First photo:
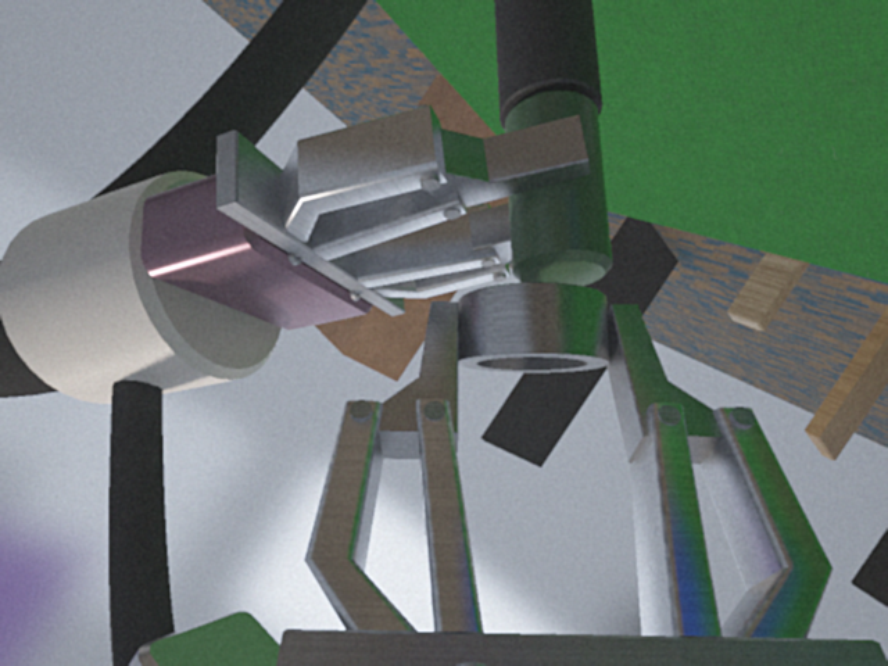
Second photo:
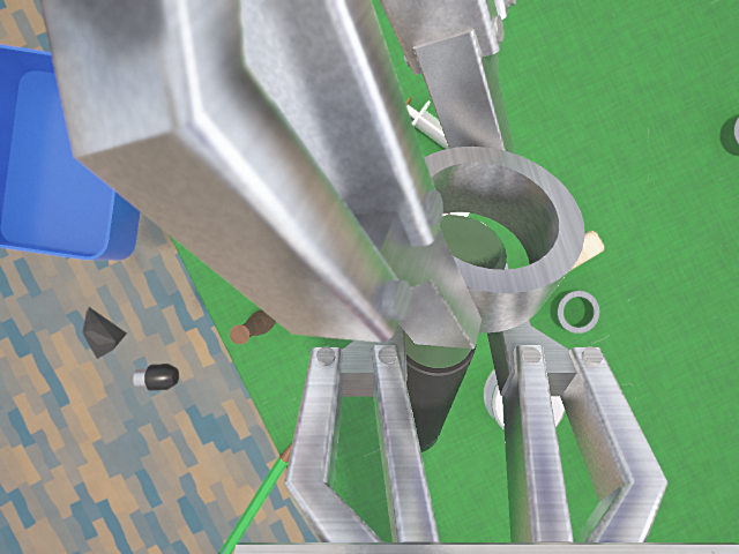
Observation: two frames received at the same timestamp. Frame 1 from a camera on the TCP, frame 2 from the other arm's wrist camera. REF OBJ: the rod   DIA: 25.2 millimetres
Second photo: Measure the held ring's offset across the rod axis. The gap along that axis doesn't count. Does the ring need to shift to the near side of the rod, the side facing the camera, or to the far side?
far
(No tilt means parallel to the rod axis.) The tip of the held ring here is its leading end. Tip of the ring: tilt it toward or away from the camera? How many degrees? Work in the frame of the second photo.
Toward, 2°
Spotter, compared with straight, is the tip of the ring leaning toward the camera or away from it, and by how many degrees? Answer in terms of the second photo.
Away from the camera, 2°
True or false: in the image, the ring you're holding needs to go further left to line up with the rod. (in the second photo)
True
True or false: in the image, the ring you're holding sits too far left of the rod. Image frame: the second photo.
False
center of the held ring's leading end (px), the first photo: (530, 301)
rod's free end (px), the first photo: (561, 276)
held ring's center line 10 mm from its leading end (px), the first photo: (531, 339)
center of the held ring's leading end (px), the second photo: (469, 258)
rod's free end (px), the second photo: (457, 245)
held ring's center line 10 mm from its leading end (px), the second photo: (480, 231)
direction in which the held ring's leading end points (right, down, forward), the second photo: [-0.05, 0.54, 0.84]
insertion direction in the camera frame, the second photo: [0.00, 0.59, 0.81]
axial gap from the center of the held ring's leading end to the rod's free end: 5 mm
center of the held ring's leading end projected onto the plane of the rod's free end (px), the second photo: (464, 273)
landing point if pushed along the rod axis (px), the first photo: (529, 281)
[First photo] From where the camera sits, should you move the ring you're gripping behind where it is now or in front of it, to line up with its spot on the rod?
In front
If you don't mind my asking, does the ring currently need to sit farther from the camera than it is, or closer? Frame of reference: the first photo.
closer
